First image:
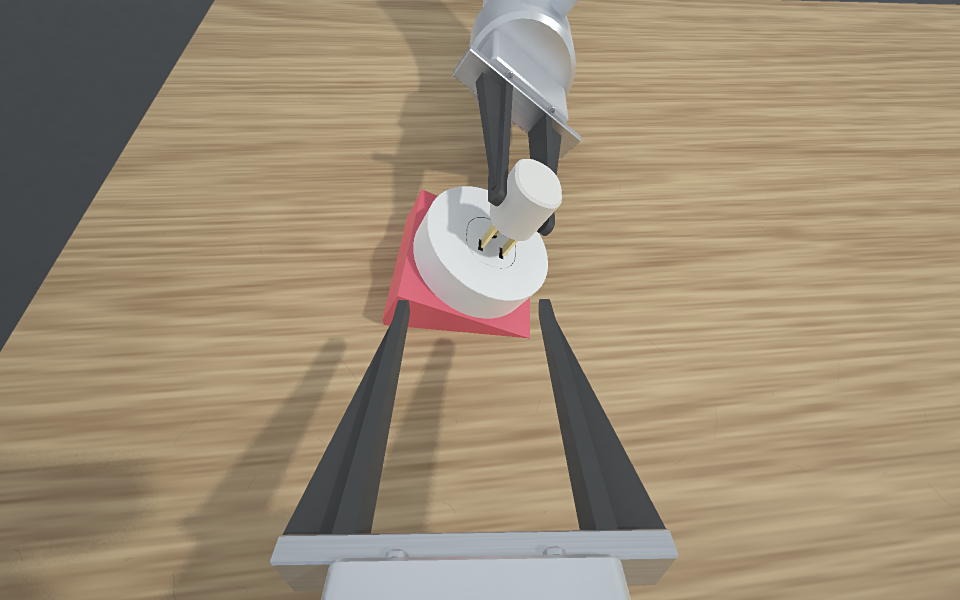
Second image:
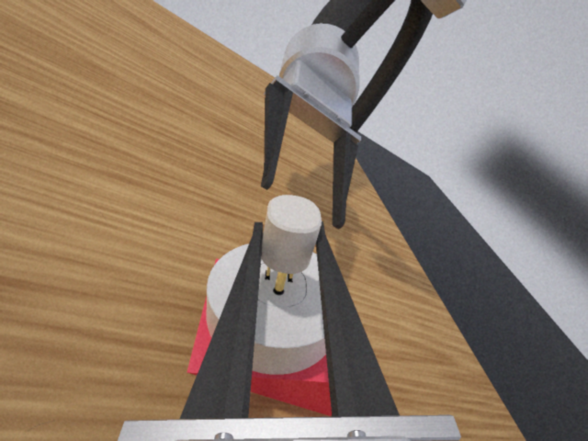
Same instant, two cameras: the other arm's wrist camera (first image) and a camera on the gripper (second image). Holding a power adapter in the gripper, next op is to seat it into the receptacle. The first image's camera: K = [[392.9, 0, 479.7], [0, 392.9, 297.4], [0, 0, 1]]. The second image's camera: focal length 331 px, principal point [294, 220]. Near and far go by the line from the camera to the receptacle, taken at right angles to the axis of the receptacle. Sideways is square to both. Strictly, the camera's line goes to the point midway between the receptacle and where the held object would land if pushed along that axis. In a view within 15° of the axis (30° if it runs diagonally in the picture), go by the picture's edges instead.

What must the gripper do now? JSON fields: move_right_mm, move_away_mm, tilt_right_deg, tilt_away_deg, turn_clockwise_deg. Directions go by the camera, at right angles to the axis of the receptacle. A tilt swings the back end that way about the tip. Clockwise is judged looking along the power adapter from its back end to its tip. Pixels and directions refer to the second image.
{"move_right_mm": 0.0, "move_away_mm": -0.2, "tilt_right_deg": -1, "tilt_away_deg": 0, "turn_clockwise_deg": 0}
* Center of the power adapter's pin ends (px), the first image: [493, 240]
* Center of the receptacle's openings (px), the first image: [491, 242]
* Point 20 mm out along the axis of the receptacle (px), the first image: [510, 219]
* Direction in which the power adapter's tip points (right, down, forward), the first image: [-0.44, 0.48, 0.76]
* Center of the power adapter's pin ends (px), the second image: [279, 280]
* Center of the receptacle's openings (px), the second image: [278, 282]
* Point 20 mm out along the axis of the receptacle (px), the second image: [284, 255]
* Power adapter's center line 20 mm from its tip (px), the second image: [285, 252]
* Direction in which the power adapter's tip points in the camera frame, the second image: [-0.18, 0.80, 0.57]
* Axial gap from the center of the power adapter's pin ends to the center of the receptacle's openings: 1.9 mm
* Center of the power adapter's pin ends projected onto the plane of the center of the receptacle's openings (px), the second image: [278, 282]
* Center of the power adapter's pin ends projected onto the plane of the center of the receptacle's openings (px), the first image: [491, 242]

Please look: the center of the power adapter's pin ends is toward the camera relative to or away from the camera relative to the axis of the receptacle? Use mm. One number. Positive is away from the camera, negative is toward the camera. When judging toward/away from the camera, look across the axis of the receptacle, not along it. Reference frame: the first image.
-0.2

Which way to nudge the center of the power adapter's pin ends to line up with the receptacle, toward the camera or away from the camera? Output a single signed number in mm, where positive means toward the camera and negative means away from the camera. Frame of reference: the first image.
-0.2
